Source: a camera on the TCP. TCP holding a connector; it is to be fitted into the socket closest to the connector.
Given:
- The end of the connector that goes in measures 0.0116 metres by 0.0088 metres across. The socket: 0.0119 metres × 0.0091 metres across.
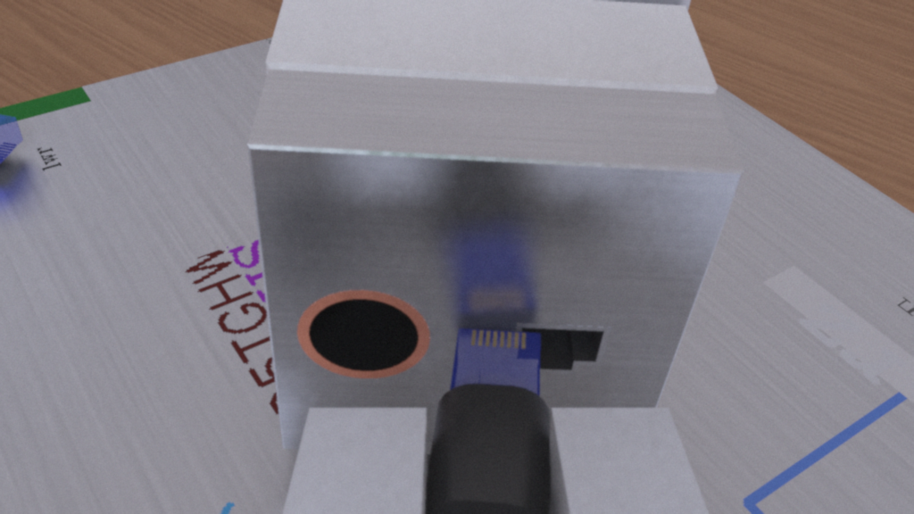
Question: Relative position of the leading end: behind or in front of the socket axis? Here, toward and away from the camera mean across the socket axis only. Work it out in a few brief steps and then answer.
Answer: Leading end at (498, 348), socket at (559, 344)
Gap along the axis ≈ 2.3 mm
Pushed straight in, it lands at (497, 335)
Its miss has a component of 13.7 px toward the viewer
Scale that way ≈ 4.51 px/mm
Offset = 13.7 / 4.51 = 3.0 mm
=> In front

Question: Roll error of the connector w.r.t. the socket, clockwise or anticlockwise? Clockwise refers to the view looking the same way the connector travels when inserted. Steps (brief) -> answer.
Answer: Across its leading end, its midline runs from (458, 345) to (538, 350)
Matched to the socket, that would run from (458, 343) to (538, 352)
So it's rolled about 4° anticlockwise
=> Anticlockwise

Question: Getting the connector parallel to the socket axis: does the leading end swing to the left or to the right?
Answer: Left

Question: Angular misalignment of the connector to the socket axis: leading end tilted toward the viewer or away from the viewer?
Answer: Away
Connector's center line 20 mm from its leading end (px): (491, 447)
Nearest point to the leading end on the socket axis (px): (561, 357)
